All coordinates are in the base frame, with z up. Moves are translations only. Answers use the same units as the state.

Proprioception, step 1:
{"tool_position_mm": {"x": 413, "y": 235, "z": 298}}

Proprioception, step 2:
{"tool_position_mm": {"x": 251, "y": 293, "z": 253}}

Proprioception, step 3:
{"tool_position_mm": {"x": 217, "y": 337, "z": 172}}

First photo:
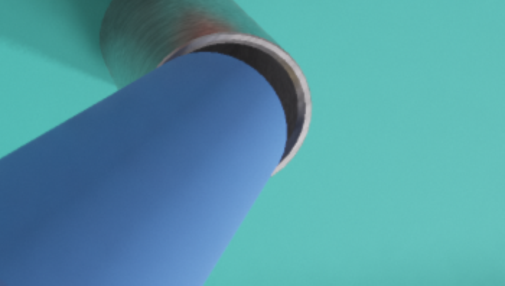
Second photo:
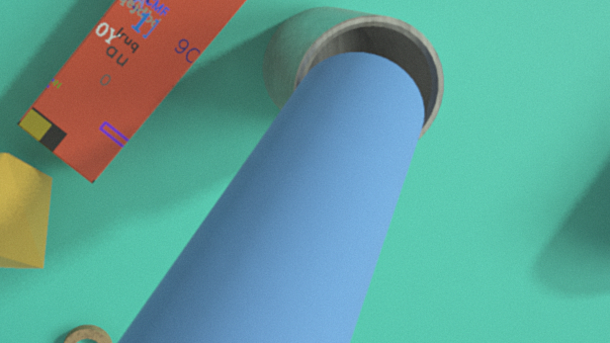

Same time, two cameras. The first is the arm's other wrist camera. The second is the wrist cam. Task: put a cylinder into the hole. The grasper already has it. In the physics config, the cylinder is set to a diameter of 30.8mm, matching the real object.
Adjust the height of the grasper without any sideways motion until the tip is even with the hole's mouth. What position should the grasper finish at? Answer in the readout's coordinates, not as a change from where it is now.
{"x": 217, "y": 337, "z": 164}
